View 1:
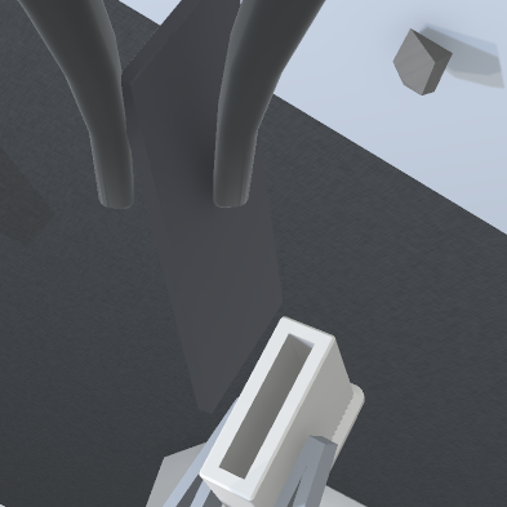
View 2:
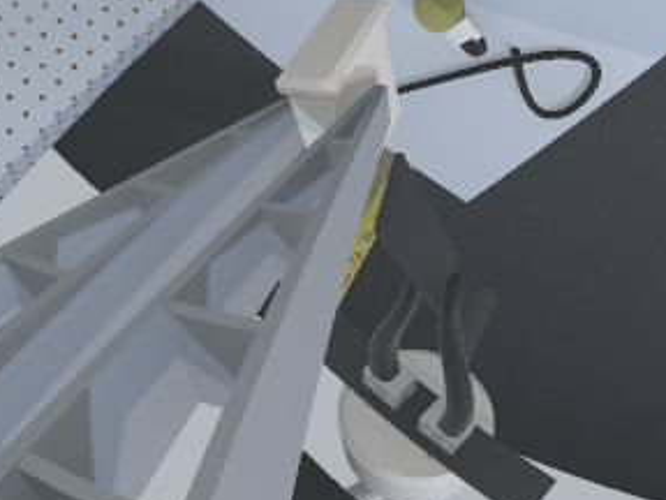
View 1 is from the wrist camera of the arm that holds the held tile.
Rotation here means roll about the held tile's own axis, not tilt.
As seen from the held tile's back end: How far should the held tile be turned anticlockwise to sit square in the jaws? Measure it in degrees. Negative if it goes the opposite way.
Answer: 31
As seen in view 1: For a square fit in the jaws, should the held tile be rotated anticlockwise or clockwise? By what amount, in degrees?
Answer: anticlockwise, 31°
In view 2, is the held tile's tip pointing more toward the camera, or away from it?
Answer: toward
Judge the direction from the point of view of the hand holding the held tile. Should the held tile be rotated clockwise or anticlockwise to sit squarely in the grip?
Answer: anticlockwise
